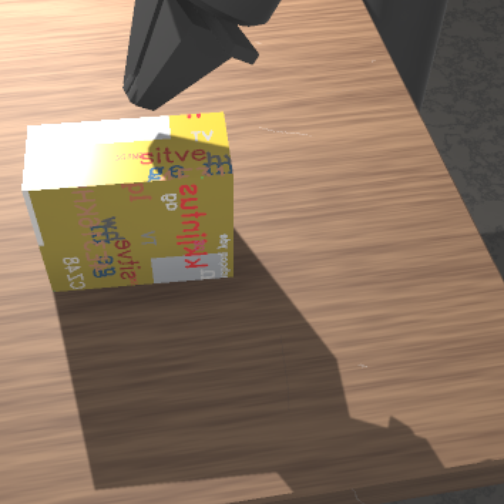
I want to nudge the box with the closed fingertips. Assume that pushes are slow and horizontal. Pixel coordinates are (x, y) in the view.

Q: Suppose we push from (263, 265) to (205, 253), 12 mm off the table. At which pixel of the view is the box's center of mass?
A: (135, 204)

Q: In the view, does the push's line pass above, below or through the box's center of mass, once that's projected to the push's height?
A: Through it

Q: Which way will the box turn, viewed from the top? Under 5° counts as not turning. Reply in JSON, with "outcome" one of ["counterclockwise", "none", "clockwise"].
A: {"outcome": "none"}
